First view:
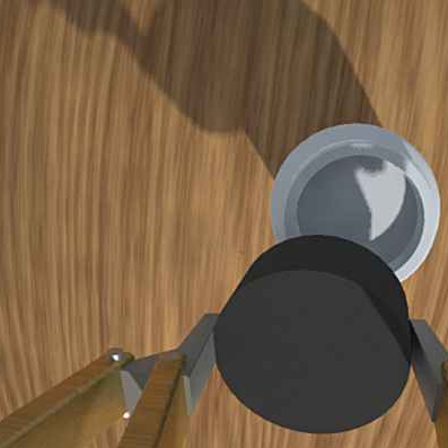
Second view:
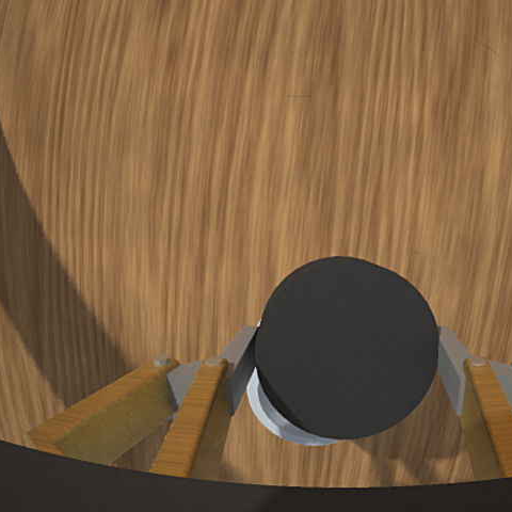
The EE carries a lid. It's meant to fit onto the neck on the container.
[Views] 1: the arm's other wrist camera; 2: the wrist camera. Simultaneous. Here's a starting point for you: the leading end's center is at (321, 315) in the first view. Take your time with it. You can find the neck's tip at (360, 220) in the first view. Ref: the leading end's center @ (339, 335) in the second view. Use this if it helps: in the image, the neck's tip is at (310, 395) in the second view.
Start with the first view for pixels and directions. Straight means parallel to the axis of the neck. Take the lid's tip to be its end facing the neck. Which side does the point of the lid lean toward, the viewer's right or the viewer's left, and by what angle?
The viewer's right, 9°

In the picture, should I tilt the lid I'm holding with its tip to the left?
Yes

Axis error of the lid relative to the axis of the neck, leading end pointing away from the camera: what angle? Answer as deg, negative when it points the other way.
-6

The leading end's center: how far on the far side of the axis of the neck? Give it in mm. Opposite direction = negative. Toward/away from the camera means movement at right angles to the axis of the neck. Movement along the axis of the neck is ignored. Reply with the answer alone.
27.6
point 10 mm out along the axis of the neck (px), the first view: (363, 226)
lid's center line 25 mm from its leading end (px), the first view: (309, 359)
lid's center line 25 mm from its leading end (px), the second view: (349, 354)
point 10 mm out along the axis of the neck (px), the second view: (308, 407)
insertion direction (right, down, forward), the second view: [0.00, -0.19, 0.98]
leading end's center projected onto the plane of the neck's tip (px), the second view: (340, 325)
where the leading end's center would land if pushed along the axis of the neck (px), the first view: (321, 304)

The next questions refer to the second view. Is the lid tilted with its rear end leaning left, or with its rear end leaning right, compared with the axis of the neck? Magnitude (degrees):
right, 7 degrees

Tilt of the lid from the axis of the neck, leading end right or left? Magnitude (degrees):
left, 7 degrees

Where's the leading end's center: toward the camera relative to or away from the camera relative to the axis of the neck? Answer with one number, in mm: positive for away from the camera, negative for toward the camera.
-31.4

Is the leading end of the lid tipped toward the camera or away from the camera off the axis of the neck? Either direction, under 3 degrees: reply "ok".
away

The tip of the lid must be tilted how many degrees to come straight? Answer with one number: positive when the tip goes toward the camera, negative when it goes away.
+9°
